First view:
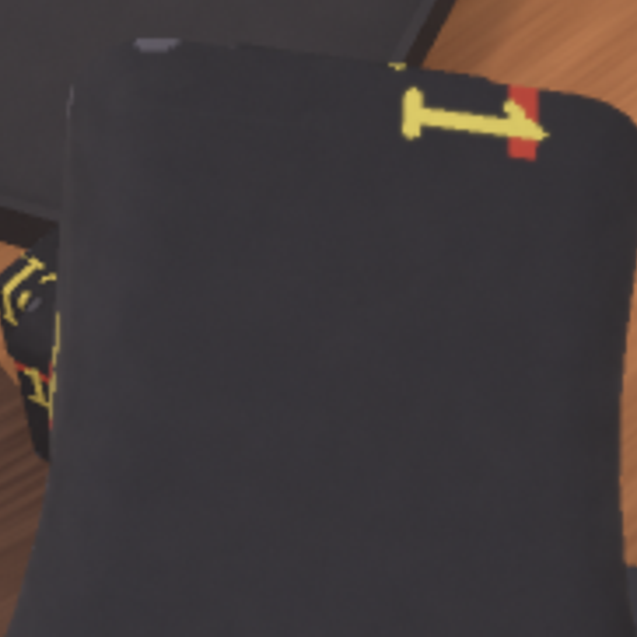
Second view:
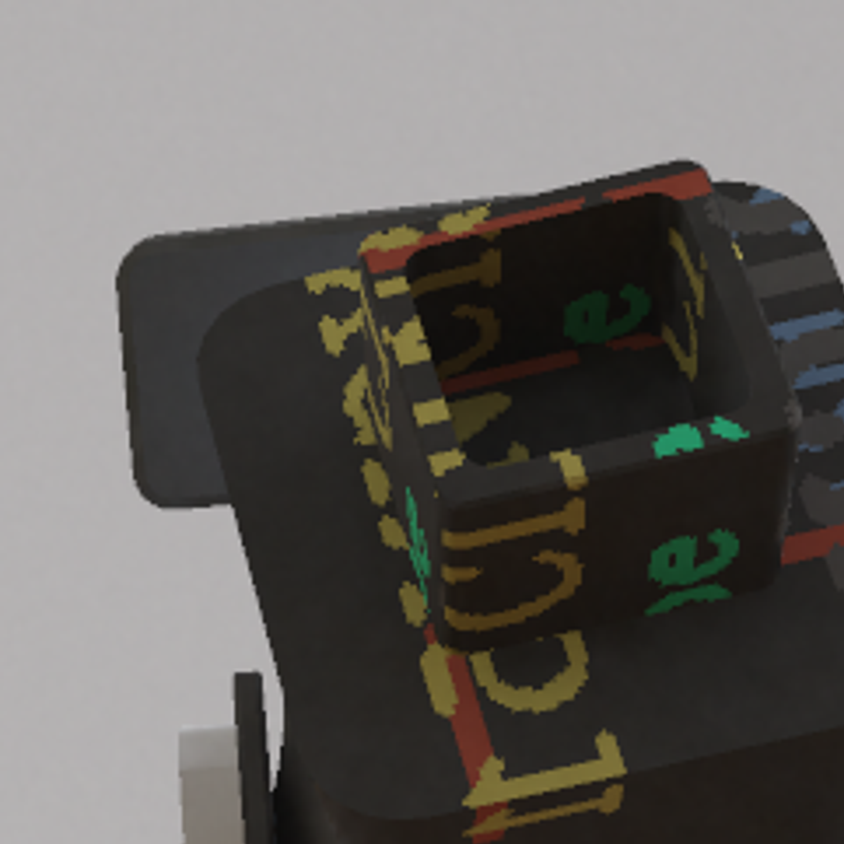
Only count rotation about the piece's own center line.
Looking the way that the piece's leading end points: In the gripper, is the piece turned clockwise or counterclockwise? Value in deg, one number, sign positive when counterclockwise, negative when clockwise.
-8.8
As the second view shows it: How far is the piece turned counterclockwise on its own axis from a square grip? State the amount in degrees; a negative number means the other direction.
8.8
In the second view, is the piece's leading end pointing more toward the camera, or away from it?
Toward
